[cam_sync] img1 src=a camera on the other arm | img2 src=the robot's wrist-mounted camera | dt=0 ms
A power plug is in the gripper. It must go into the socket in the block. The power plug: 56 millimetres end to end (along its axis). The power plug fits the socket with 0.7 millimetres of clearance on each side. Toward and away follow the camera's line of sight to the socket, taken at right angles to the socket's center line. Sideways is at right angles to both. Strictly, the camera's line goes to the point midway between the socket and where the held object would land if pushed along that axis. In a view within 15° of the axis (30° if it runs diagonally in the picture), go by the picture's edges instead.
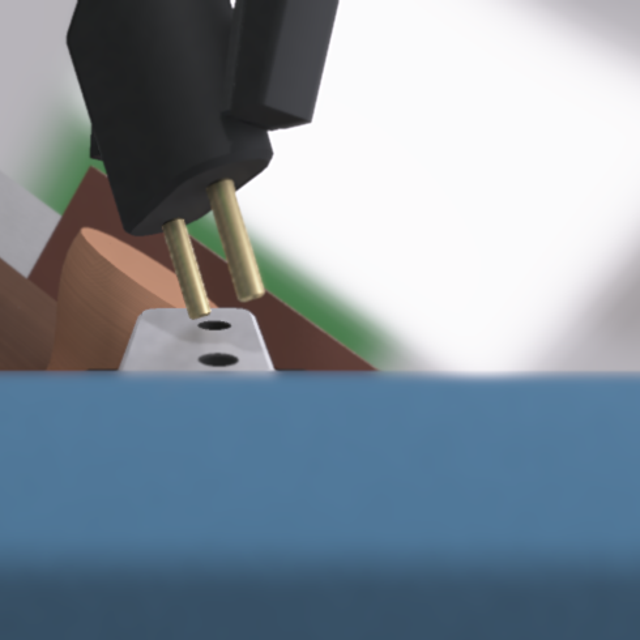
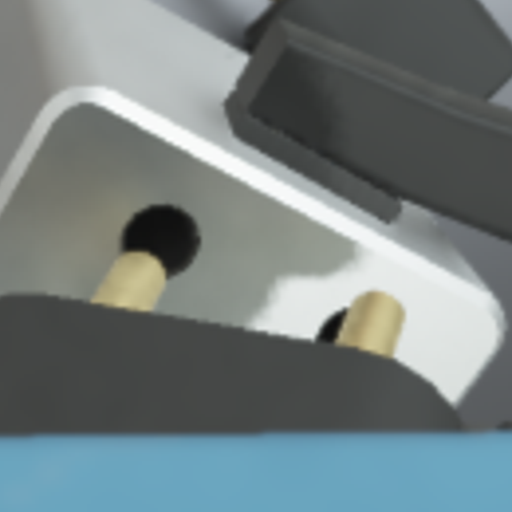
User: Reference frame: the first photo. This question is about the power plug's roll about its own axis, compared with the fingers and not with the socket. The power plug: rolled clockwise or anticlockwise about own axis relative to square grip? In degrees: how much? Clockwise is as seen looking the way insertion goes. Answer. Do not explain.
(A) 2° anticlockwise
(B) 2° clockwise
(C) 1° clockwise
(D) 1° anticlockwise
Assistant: B
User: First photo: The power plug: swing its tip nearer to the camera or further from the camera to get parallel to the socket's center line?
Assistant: Further
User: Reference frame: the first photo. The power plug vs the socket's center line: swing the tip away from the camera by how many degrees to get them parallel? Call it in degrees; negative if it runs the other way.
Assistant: +17
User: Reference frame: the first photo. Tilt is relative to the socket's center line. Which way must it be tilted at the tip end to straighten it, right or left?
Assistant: left
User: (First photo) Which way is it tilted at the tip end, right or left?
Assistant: right
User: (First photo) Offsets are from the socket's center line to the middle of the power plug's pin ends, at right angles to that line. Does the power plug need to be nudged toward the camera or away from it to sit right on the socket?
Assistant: Toward it
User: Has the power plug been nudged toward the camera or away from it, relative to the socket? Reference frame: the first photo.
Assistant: Away from it
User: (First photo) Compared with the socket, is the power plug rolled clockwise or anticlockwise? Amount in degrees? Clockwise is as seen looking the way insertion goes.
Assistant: Anticlockwise, 29°
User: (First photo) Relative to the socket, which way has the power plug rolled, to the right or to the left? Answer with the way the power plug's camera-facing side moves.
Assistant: Right
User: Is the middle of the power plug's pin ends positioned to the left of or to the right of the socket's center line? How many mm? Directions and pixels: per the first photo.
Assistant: Right, 1.3 mm
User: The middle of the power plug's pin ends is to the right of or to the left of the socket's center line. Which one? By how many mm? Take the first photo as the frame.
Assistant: Right, 1.3 mm
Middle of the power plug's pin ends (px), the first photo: (224, 309)
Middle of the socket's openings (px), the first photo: (216, 340)
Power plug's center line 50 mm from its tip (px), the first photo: (139, 22)
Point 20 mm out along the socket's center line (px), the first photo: (218, 222)
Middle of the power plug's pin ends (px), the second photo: (257, 292)
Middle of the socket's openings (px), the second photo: (258, 292)
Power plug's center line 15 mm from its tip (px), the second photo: (209, 392)
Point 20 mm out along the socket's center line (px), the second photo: (310, 404)
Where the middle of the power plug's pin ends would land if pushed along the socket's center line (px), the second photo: (245, 267)
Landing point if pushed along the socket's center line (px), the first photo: (223, 337)
